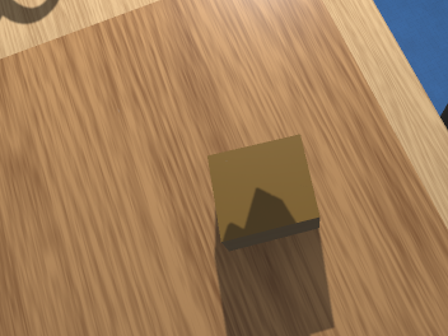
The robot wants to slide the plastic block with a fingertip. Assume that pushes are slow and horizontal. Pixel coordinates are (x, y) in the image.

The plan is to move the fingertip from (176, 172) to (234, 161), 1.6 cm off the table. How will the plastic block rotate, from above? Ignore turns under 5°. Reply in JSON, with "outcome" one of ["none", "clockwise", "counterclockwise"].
{"outcome": "clockwise"}

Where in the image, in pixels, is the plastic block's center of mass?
(264, 192)

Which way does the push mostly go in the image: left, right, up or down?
right
